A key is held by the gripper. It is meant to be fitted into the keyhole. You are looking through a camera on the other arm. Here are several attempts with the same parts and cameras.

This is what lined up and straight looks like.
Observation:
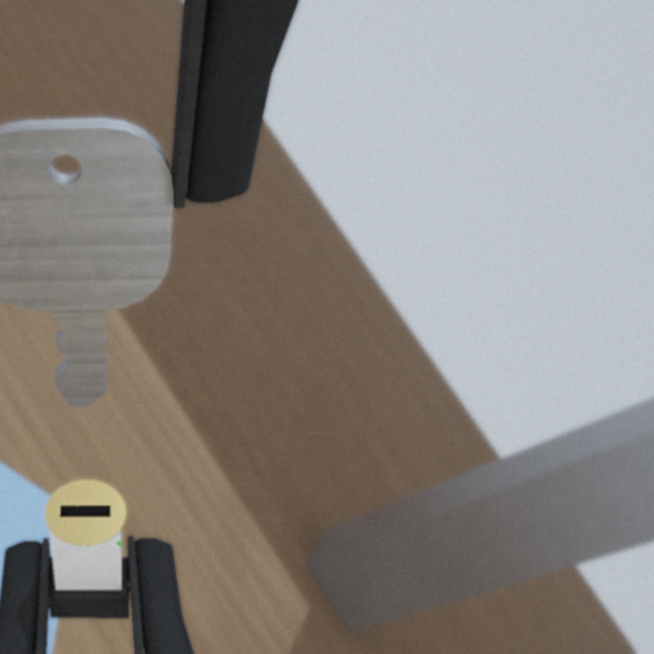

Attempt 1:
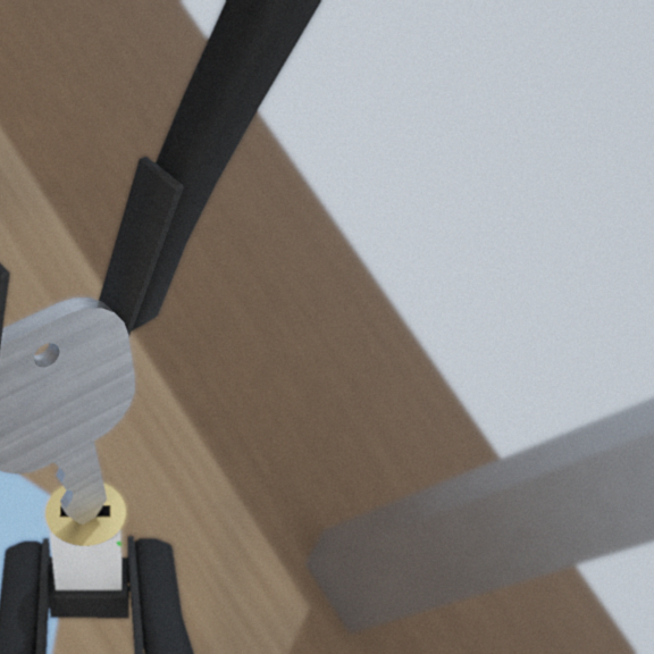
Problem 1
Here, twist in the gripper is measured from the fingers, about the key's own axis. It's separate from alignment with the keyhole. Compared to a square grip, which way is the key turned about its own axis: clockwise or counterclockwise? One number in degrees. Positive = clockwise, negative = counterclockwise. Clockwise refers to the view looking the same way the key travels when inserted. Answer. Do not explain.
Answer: 14
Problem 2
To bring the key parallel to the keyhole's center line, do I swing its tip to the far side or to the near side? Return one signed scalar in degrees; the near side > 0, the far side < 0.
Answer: 1
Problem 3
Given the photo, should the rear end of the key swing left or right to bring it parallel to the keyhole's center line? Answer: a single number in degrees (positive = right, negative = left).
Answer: 7

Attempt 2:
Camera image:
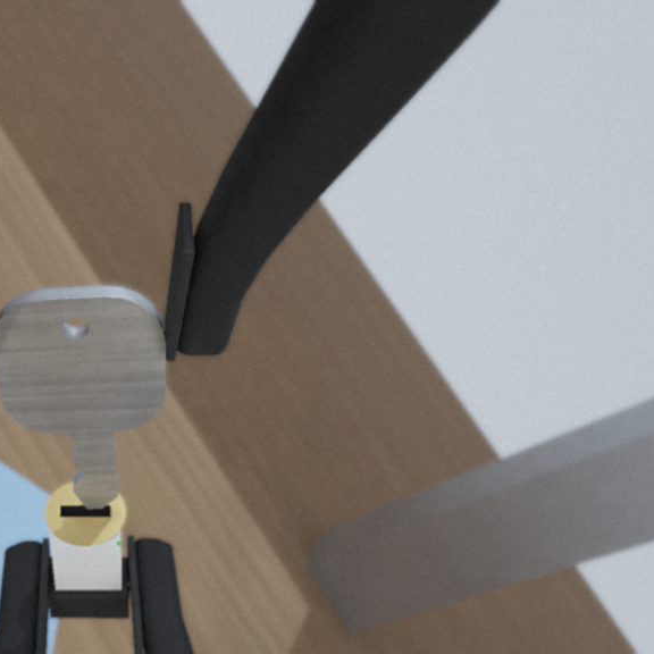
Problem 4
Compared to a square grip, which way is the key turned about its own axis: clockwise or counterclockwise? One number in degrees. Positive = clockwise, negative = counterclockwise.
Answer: 0
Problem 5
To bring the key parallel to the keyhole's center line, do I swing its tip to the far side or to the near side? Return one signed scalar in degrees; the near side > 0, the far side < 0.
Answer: -3
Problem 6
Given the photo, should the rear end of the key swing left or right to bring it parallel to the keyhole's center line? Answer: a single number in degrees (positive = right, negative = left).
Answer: 2

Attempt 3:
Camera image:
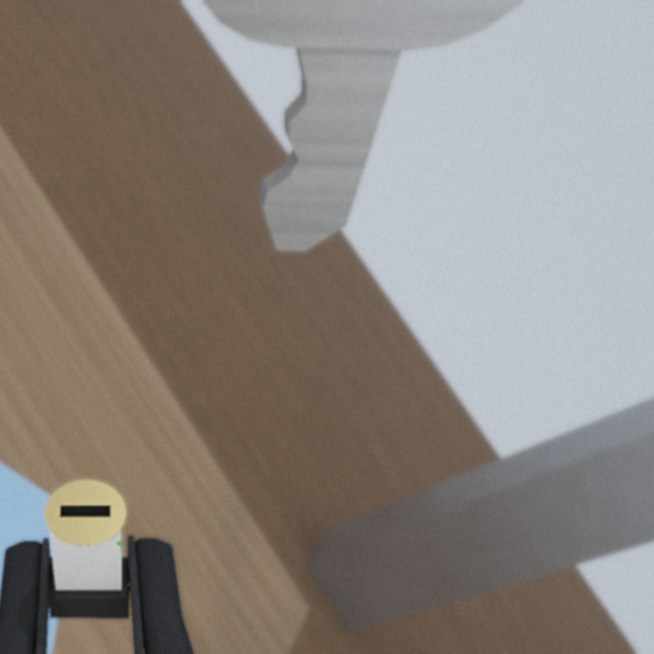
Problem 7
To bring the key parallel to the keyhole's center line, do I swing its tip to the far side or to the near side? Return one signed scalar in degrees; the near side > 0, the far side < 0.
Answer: 5
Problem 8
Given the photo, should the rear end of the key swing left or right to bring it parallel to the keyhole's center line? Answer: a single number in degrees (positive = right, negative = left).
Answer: -4

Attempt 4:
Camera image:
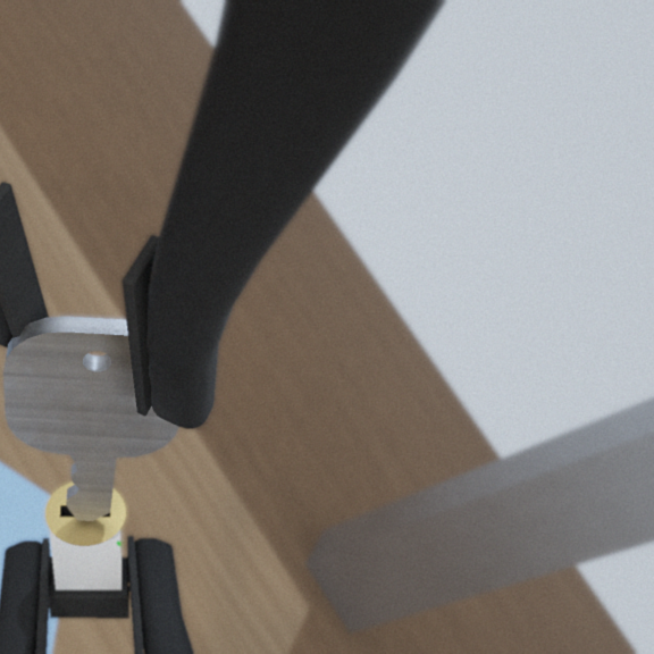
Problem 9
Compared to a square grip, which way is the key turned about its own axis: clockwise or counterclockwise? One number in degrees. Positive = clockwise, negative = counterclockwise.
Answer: -28
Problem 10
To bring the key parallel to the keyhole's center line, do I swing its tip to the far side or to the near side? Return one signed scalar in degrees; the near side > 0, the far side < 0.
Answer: 5
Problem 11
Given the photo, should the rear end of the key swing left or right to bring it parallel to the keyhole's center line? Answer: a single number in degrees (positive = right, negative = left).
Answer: -4

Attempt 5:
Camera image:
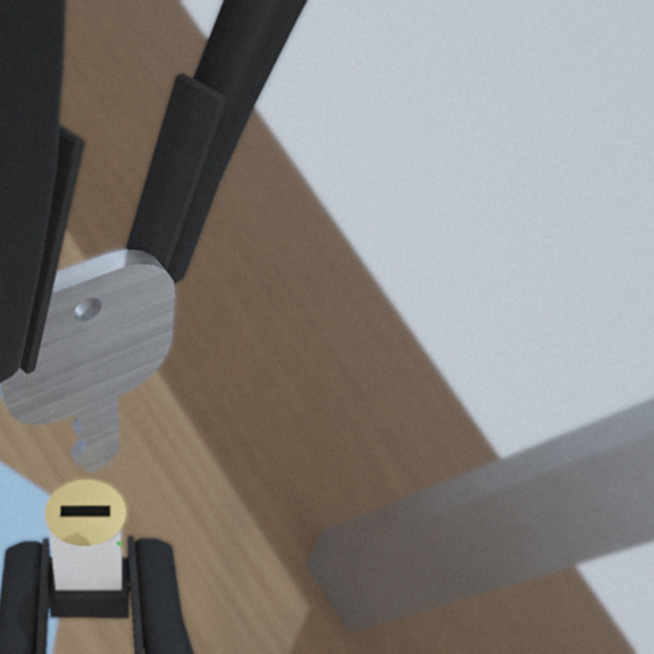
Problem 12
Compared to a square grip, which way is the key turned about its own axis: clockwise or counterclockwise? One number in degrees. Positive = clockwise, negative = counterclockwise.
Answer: 21
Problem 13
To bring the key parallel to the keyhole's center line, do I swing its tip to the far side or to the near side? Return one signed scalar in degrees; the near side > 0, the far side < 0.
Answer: 10
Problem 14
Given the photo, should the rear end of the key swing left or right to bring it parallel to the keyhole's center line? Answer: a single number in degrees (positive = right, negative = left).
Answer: 1

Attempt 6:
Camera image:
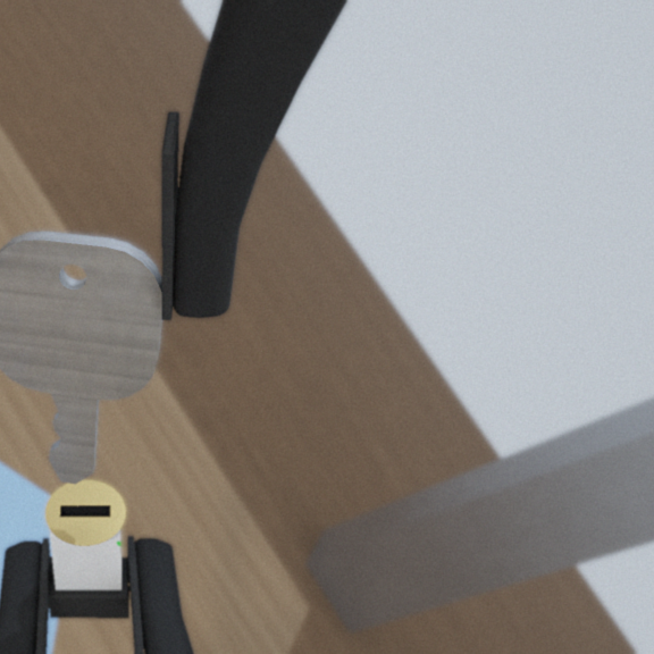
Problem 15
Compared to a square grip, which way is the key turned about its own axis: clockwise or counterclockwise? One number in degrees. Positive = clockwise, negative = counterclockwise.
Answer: 0
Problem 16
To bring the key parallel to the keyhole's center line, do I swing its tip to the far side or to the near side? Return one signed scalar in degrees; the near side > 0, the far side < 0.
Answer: -6
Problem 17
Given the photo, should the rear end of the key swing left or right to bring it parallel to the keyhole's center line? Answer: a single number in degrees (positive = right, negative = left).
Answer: -4

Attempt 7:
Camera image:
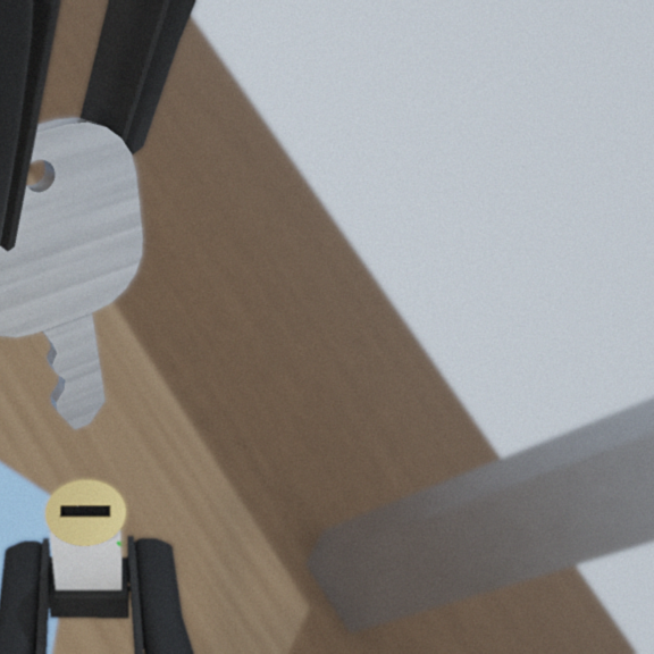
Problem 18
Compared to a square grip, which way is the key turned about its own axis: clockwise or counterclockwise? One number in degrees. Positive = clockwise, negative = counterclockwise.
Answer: 25
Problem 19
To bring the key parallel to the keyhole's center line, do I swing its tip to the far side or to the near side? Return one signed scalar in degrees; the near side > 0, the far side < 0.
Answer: -6
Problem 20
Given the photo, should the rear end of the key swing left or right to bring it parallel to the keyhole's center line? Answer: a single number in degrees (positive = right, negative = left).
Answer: 5
